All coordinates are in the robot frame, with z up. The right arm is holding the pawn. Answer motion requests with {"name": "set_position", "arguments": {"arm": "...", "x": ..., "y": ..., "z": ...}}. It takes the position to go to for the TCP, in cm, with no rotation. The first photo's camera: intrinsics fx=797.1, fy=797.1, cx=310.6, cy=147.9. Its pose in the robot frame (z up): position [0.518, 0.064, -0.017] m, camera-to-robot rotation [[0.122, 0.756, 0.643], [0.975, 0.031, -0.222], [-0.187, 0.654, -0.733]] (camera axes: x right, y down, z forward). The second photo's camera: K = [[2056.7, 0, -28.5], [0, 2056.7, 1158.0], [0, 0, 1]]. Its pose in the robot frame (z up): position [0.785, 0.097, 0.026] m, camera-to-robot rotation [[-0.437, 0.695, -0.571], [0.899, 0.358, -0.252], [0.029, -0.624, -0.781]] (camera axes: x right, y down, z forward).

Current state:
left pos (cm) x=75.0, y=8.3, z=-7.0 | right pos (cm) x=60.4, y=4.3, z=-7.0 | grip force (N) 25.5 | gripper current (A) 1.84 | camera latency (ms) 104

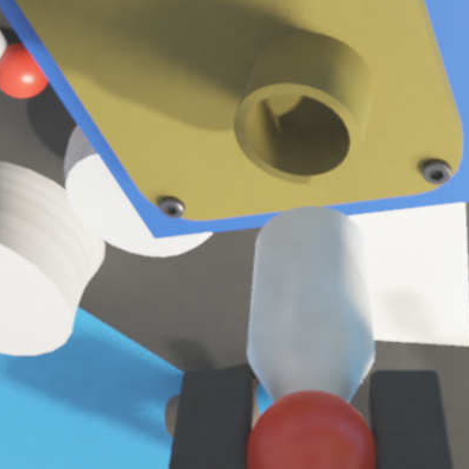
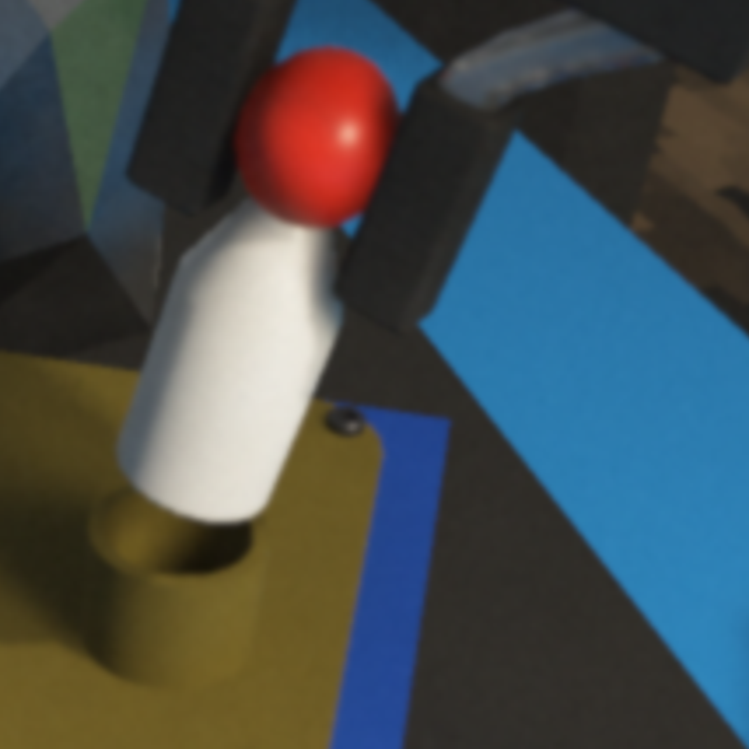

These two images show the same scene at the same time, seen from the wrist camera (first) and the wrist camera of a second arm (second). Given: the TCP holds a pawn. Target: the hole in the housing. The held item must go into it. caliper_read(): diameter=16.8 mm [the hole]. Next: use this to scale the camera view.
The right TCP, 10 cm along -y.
{"name": "set_position", "arguments": {"arm": "right", "x": 60.4, "y": -5.7, "z": -7.0}}
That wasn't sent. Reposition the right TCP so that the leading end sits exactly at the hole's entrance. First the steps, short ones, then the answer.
Now at x=60.4, y=4.3, z=-7.0
Move by x=-1.0, y=-0.4, z=-1.4
x: 60.4 - 1.0 = 59.4
y: 4.3 - 0.4 = 3.9
z: -7.0 - 1.4 = -8.4
=> {"name": "set_position", "arguments": {"arm": "right", "x": 59.4, "y": 3.9, "z": -8.4}}
